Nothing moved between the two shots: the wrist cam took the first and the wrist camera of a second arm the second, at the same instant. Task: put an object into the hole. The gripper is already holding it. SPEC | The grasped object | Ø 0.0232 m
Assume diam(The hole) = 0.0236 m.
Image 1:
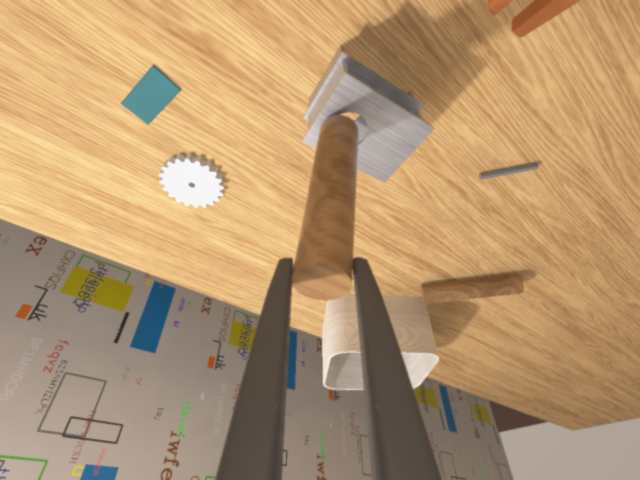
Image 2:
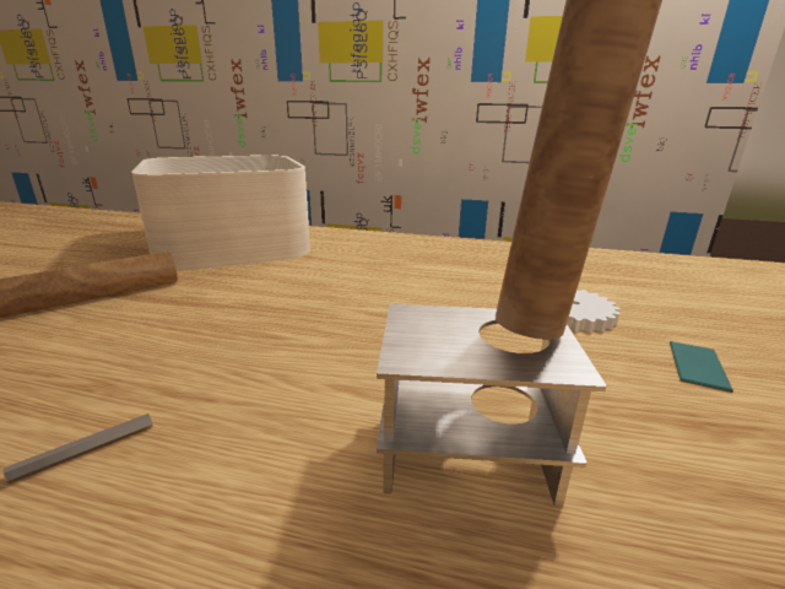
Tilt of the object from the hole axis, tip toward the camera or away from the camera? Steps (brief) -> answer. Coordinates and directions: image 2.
If it were straight, the object would be seen about 64° from end-on
It's seen about 68° from end-on
Its rear end leans 68 - 64 = 4° away from the camera, so its tip points toward the camera
=> Toward

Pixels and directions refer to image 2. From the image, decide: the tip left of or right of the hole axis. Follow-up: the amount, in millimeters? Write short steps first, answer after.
Tip at (528, 323), hole at (513, 334)
Gap along the axis ≈ 3.3 mm
Pushed straight in, it lands at (527, 332)
Its miss has a component of 13.3 px right
Scale that way ≈ 3.06 px/mm
Offset = 13.3 / 3.06 = 4.3 mm
=> Right, 4.3 mm

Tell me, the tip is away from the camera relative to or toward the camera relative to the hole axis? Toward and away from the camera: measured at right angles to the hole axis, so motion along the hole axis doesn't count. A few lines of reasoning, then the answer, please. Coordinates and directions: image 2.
Image 2: tip at (528, 323), hole at (513, 334)
Image 1: tip at (338, 133), hole at (348, 131)
Let g be the gap along the axis, d the offset away from image 2's camera, and s the offset to the right in image 2
s ≈ 4.3 mm
In image 2 it looks 4.6 mm out along the axis: 0.89 g + 0.46 d - 0.01 s = 4.6
In image 1 it looks -5.6 mm across the axis (right is positive): -0.82 d - 0.57 s = -5.6
Solving: g = 3.2 mm, d = 3.8 mm
=> Away

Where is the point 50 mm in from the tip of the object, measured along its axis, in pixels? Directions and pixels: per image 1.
(332, 186)

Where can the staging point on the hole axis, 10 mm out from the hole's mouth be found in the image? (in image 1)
(349, 140)

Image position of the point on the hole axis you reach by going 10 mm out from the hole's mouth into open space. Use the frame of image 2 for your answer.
(517, 308)

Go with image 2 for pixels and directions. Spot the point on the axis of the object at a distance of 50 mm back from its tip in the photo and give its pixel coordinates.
(567, 173)

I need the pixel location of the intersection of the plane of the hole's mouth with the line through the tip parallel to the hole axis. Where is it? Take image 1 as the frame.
(338, 130)

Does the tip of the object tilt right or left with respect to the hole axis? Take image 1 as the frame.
Right

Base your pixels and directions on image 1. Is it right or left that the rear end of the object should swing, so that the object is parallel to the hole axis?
Right
